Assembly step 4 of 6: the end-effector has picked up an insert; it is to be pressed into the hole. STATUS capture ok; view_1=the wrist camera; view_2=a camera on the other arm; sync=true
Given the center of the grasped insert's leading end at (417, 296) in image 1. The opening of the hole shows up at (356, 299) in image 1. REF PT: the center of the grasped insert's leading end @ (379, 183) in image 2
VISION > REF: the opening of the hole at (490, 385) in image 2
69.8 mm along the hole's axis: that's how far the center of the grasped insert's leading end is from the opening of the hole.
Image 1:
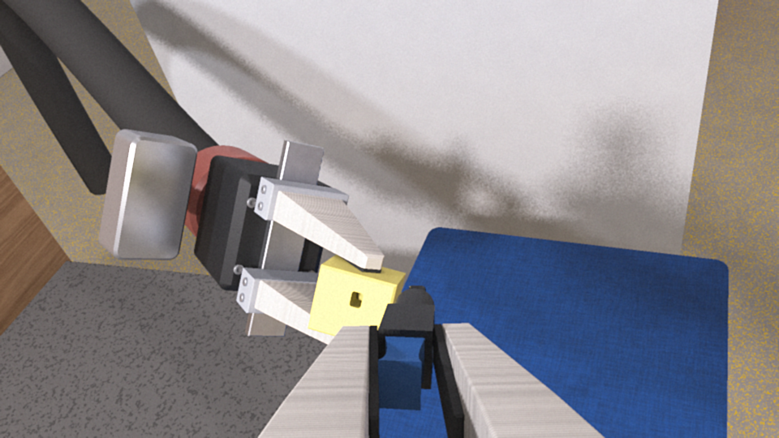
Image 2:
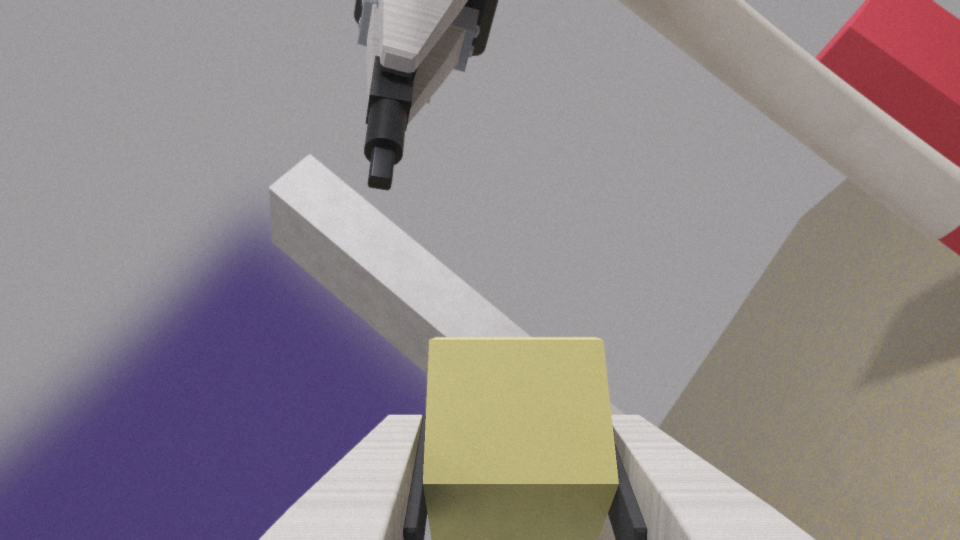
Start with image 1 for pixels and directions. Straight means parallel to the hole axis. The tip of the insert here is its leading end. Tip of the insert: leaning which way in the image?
Left
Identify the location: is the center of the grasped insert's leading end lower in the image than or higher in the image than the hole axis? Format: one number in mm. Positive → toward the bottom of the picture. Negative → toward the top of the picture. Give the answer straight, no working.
-19.6
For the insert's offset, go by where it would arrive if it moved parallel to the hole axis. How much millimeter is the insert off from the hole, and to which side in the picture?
32.0 mm to the right
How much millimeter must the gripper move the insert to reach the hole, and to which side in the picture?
32.0 mm to the left
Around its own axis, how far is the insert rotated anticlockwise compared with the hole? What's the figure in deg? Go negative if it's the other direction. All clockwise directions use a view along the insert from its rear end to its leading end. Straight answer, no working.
12
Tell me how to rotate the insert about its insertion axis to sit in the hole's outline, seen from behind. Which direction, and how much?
Clockwise, 12 degrees
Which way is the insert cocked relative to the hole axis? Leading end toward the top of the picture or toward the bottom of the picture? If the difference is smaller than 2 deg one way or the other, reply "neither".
neither
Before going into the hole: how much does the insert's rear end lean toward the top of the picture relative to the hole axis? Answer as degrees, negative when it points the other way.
-1
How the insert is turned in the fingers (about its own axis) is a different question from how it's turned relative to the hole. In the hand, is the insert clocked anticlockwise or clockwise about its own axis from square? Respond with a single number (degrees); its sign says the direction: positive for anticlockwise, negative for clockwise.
-2
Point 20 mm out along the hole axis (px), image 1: (343, 314)
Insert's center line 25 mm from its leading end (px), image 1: (411, 326)
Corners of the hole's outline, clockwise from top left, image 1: (352, 290), (363, 293), (360, 309), (348, 305)
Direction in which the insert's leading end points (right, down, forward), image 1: [0.09, -0.14, 0.99]
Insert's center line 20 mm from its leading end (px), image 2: (386, 130)
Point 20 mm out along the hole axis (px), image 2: (490, 286)
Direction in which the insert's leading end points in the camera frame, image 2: [0.00, 0.76, -0.66]
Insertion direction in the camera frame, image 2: [0.00, 0.81, -0.59]
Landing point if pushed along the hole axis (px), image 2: (352, 451)
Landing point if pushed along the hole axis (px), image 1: (442, 250)
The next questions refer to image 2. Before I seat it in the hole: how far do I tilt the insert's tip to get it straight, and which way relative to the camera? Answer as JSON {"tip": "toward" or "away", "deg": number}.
{"tip": "away", "deg": 5}
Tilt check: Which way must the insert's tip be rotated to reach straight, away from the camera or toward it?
The tip must be rotated 5° away from the camera.
